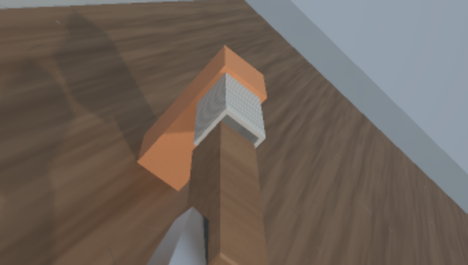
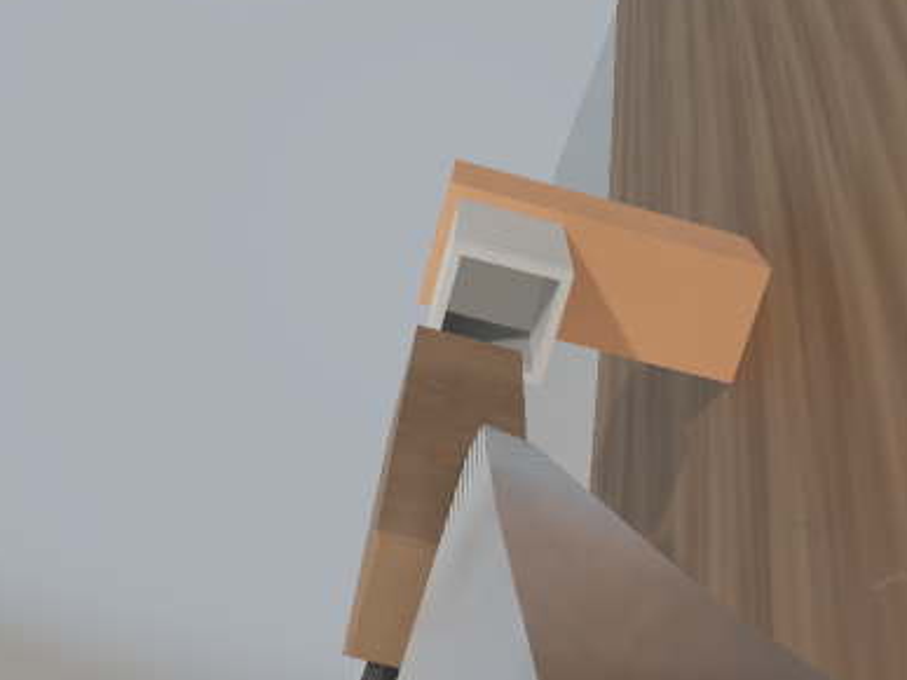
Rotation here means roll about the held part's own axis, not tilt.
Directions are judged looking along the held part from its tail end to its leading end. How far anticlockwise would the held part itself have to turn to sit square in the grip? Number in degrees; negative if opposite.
-9
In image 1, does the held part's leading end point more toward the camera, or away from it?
away
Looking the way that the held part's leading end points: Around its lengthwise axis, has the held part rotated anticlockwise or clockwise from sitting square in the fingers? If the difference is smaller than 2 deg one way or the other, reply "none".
anticlockwise
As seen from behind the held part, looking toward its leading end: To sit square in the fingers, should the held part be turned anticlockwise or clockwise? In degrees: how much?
clockwise, 9 deg
